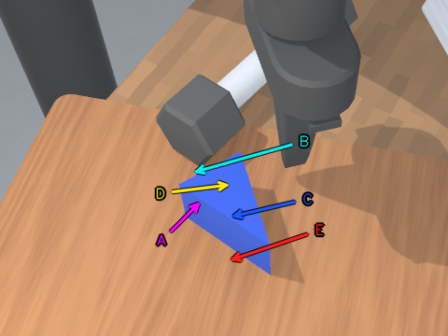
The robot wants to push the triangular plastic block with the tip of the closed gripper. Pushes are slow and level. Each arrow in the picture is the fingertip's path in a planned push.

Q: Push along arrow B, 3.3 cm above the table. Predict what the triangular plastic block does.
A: It slides, and turns counterclockwise by about 50° (seen from above).
